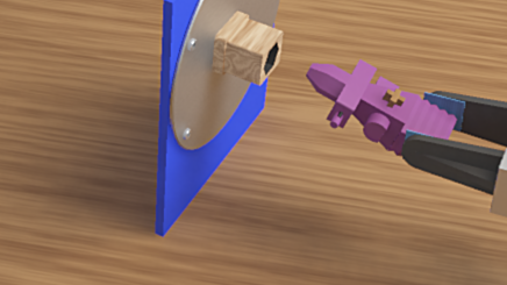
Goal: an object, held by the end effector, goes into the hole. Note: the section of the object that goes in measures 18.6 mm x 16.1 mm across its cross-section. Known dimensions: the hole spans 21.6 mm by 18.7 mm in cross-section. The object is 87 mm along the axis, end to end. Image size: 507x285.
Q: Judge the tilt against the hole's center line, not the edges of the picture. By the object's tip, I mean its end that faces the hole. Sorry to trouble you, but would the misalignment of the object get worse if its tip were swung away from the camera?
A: No
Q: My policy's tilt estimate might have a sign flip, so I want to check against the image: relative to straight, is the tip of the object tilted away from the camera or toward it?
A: The tip is tilted toward the camera.
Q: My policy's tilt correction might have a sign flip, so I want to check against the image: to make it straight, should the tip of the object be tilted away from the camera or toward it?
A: The tip should be tilted away from the camera.
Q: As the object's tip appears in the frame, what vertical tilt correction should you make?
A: Tip tilted down
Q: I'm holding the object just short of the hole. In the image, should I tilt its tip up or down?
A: Down
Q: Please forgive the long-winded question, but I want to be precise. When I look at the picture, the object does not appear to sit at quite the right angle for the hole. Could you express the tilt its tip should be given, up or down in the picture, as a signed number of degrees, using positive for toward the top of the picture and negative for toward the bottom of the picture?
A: -9°
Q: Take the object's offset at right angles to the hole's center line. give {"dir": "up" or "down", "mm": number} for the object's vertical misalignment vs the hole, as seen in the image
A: {"dir": "up", "mm": 2}
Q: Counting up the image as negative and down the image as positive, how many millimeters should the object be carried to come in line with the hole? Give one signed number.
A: +2 mm
